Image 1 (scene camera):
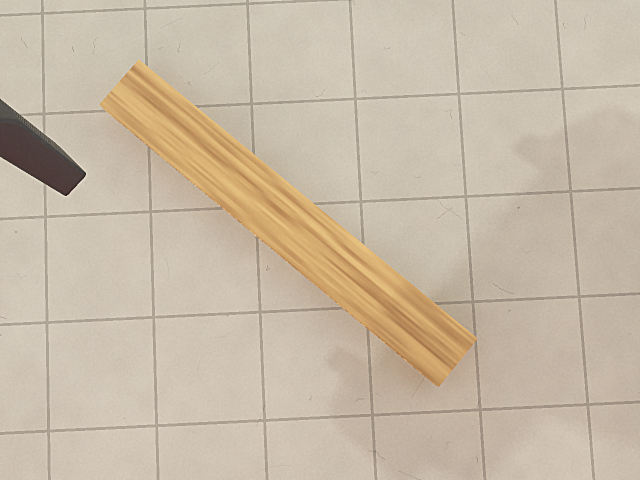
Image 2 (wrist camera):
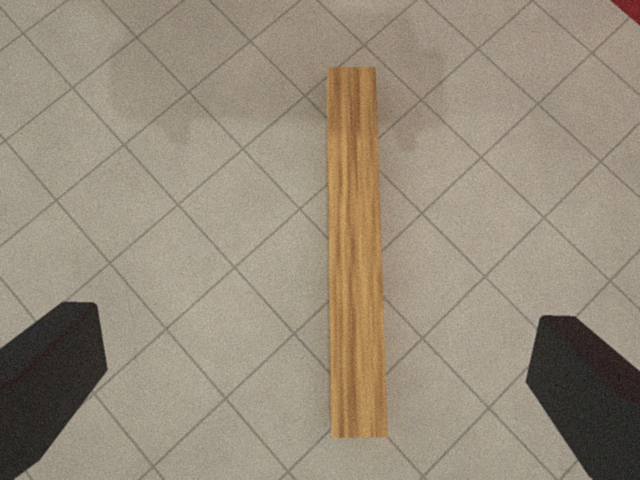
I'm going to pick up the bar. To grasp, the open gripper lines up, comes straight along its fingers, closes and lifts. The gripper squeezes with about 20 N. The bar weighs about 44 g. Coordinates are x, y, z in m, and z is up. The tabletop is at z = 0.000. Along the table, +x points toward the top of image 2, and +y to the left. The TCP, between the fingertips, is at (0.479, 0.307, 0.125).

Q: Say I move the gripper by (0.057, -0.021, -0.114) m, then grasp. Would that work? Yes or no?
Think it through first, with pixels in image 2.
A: Open fingertips: (255, 218) and (461, 224)
Their height above the table: 0.011 m
Way in: clear.
The fingers overlap it by 0.009 m from their tips.
Width at the pads: 0.027 m
Once gripped, the pads press on it head-on.
Weight: about 44 g
Center of mass: (354, 240)
The pads can hold that.
Answer: Yes

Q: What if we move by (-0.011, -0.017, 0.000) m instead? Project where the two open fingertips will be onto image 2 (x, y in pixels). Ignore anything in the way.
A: (168, 383) and (605, 396)
